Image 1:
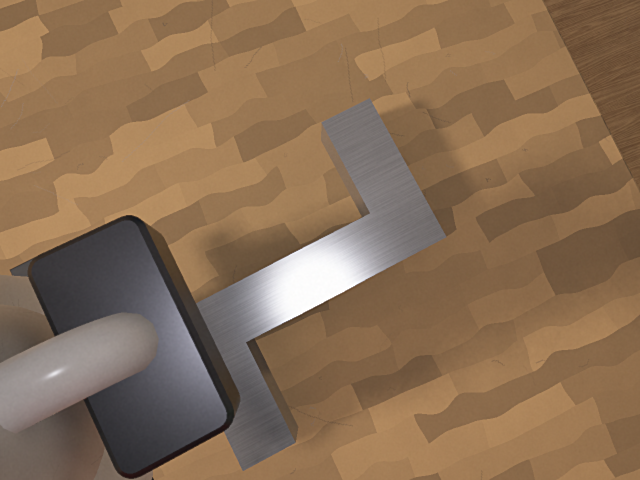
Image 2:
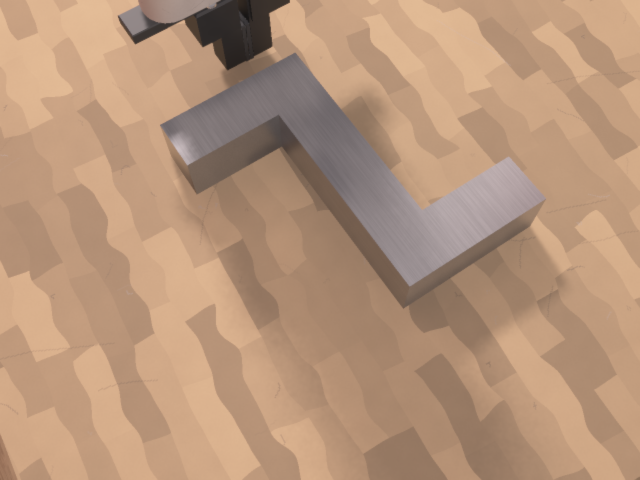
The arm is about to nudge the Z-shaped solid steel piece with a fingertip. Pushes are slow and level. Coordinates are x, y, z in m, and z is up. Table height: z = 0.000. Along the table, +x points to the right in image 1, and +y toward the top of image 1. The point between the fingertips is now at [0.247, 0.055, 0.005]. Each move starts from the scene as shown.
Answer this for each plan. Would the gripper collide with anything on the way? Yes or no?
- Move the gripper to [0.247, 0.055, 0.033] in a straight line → No
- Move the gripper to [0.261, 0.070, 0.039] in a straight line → No
